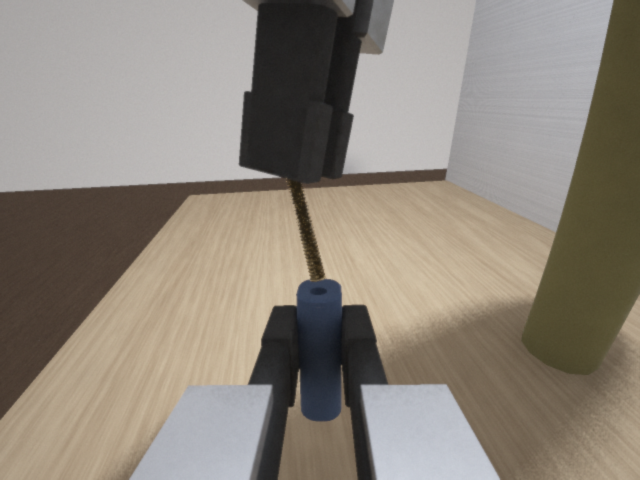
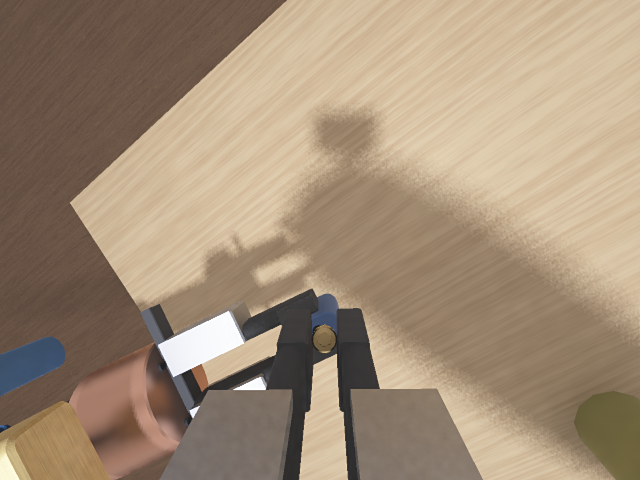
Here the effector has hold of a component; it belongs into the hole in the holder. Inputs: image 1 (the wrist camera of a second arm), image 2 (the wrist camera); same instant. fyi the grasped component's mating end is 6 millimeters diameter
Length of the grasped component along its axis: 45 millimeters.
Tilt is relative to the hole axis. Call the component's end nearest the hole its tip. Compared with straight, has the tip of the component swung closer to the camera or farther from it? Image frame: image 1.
closer
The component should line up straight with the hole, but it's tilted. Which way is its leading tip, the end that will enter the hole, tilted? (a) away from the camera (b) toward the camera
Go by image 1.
b
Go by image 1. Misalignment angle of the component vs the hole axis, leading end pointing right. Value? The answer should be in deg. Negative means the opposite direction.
12
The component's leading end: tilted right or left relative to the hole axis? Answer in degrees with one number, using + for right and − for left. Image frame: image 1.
12
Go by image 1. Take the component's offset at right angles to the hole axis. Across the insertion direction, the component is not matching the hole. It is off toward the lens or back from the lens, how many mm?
Back from the lens, 3.2 mm.
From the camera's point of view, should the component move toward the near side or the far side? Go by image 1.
Toward the near side.
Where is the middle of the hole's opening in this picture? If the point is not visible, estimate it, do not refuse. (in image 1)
(318, 291)
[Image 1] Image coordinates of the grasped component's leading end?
(318, 279)
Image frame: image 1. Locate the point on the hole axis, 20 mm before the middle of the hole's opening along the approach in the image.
(317, 236)
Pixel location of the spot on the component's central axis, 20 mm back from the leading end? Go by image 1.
(305, 225)
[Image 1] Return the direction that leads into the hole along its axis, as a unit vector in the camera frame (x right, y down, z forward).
[0.02, 0.97, 0.26]
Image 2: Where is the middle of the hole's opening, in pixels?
(318, 331)
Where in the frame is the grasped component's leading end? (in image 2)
(324, 330)
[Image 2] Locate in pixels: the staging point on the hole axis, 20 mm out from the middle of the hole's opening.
(317, 345)
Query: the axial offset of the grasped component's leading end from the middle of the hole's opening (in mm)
3.2
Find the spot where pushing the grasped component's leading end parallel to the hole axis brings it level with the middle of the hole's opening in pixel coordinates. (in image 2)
(324, 328)
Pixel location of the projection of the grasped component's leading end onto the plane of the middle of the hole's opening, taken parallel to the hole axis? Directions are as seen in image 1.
(318, 287)
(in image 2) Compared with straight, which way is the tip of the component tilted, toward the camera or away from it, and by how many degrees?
Away from the camera, 14°
